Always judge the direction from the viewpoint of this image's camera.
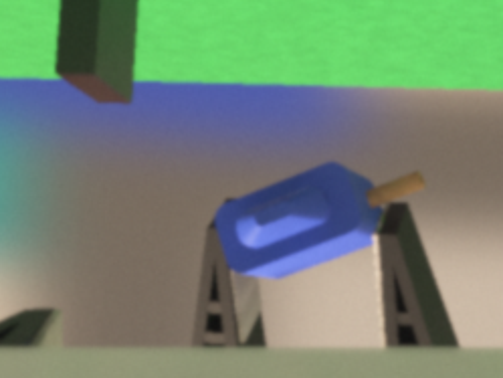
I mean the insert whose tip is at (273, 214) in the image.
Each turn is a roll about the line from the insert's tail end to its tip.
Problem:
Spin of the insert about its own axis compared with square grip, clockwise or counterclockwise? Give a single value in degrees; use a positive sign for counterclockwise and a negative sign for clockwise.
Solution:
+22

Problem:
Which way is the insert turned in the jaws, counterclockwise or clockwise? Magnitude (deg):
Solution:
Counterclockwise, 22°
